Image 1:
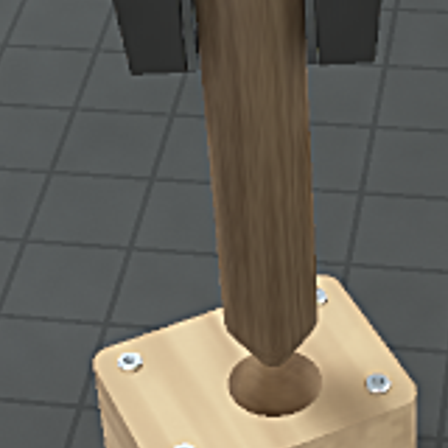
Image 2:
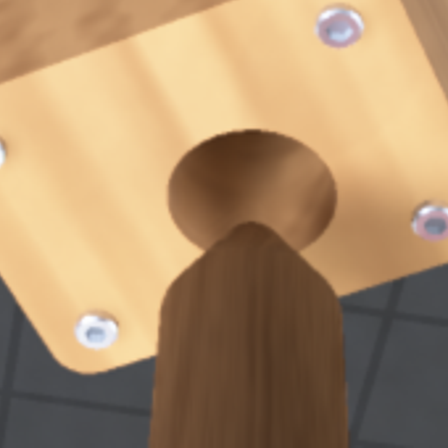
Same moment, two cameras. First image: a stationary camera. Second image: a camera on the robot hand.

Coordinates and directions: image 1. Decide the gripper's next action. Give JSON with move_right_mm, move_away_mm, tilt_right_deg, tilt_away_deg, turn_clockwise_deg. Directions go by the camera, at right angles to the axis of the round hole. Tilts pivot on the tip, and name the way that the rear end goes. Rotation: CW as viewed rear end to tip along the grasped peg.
{"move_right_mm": 0.0, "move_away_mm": 0.0, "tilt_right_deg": 0, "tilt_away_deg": 0, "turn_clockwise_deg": 0}

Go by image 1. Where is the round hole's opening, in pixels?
[275, 382]

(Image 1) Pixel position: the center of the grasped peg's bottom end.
[273, 356]

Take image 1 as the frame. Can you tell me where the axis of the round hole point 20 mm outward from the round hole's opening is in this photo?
[269, 291]

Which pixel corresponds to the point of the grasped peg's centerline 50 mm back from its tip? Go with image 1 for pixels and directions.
[256, 106]

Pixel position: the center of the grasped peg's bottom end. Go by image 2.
[251, 243]

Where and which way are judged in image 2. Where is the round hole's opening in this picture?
[251, 197]

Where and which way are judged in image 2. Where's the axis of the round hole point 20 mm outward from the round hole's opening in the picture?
[250, 369]

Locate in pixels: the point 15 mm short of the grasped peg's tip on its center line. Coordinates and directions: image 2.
[250, 377]

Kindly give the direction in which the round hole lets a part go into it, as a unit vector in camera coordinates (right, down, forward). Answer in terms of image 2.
[0.02, -0.45, 0.89]

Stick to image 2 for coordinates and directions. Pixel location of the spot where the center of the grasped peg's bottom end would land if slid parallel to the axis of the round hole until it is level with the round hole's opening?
[252, 197]

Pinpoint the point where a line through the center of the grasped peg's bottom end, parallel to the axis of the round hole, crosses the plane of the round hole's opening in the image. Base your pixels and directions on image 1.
[275, 382]
